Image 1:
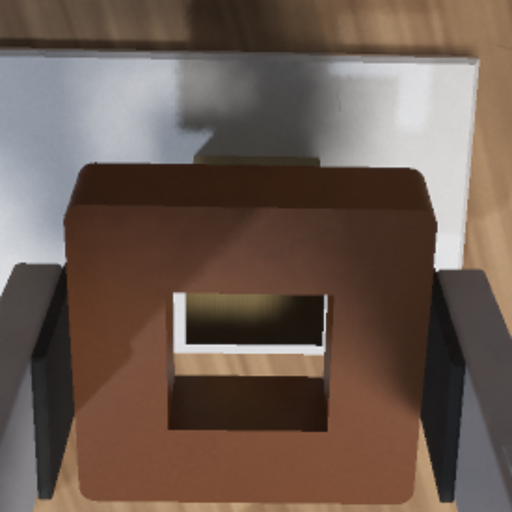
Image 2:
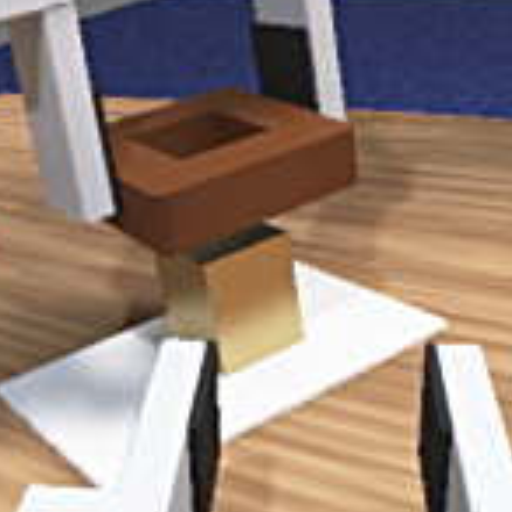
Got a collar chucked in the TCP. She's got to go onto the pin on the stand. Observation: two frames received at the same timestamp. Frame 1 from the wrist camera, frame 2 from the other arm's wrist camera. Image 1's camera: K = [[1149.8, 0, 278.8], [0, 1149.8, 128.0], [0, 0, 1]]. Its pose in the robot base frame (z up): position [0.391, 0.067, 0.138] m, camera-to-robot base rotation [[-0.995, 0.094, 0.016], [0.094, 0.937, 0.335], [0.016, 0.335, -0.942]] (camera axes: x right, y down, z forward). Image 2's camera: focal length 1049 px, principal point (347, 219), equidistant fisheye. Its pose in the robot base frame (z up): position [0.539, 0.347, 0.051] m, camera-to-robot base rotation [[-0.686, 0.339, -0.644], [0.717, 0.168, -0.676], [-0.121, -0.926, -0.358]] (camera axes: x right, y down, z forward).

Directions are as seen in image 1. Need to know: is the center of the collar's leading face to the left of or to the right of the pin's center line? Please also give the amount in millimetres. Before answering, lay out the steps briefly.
Leading end at (250, 312), pin at (255, 283)
Gap along the axis ≈ 12.2 mm
Pushed straight on, it lands at (250, 277)
Its miss has a component of 4.7 px left
Scale that way ≈ 5.85 px/mm
Offset = 4.7 / 5.85 = 0.8 mm
Answer: Left, 0.8 mm

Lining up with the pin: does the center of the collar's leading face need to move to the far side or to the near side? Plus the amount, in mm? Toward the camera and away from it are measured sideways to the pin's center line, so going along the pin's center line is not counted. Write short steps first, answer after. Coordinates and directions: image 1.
Image 1: leading end at (250, 312), pin at (255, 283)
Image 2: leading end at (205, 189), pin at (219, 236)
Let g be the gap along the axis, d the offset away from image 1's camera, and s the offset to the right in image 1
s ≈ -0.8 mm
In image 1 it looks 4.7 mm out along the axis: 0.46 g + 0.89 d = 4.7
In image 2 it looks 11.6 mm out along the axis: 0.93 g - 0.31 d + 0.18 s = 11.6
Solving: g = 12.3 mm, d = -1.1 mm
Answer: Far side, 1.1 mm

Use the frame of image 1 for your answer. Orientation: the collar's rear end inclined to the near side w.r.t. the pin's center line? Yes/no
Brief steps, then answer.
If it were straight, the collar would be seen about 29° from end-on
It's seen about 33° from end-on
Its rear end leans 33 - 29 = 4° to the far side, so its leading end points to the near side
Answer: No
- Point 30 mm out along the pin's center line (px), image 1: (254, 378)
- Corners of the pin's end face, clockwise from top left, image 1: (184, 218), (328, 220), (322, 345), (185, 344)
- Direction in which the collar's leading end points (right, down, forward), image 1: [-0.01, -0.40, 0.92]
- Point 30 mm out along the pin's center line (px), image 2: (198, 117)
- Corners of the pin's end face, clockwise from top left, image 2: (152, 241), (233, 211), (288, 231), (203, 265)
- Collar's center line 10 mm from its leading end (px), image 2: (200, 150)
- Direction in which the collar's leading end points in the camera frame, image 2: [0.08, 0.91, 0.41]
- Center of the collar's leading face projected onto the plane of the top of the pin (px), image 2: (214, 236)
